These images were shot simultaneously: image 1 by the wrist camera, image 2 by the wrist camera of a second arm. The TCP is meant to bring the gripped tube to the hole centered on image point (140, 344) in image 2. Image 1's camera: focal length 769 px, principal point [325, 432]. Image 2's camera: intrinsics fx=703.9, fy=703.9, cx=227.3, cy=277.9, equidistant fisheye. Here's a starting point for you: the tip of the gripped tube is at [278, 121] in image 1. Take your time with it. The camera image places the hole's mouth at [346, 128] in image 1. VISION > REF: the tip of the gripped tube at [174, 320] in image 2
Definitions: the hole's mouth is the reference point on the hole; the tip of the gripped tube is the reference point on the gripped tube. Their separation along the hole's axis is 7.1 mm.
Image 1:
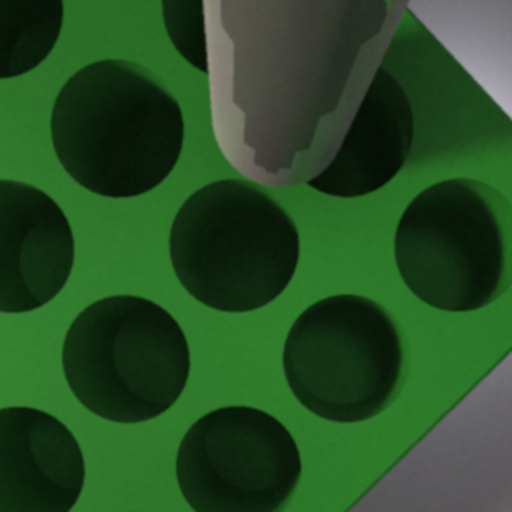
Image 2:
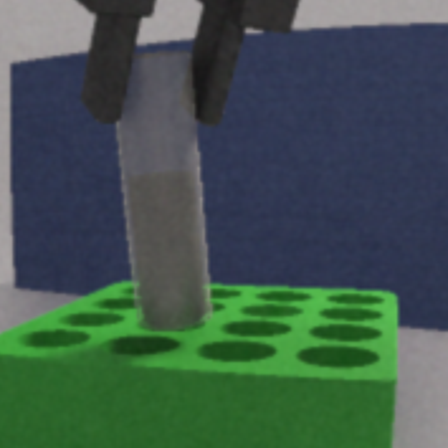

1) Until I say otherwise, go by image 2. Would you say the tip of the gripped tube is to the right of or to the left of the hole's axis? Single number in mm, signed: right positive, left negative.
12.4
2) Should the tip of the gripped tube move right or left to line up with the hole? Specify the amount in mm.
Left, 12.4 mm
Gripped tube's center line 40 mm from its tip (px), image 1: [295, 34]
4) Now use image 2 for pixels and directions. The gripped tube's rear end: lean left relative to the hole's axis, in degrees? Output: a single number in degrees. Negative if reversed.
5
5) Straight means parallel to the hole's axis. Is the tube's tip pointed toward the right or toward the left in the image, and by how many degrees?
Toward the right, 5°
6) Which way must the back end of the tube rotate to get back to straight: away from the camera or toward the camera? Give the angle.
Away from the camera, 6°
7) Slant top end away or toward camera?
away
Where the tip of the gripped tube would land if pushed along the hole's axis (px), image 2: [175, 339]
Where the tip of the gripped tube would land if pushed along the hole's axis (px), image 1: [280, 129]
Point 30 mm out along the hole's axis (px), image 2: [138, 258]
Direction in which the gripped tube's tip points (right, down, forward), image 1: [-0.12, -0.08, 0.99]
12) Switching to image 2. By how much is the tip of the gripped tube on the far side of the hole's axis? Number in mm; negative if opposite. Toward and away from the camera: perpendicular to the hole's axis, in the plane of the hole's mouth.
6.2
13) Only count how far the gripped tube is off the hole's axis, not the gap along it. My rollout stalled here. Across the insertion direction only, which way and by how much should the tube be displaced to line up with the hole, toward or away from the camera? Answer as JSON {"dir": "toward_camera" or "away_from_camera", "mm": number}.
{"dir": "toward_camera", "mm": 6.2}
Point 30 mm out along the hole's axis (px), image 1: [351, 83]
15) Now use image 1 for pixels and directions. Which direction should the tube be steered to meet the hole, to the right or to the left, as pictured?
It should be steered to the right.
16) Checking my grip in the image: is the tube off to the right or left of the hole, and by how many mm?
Left, 13.9 mm
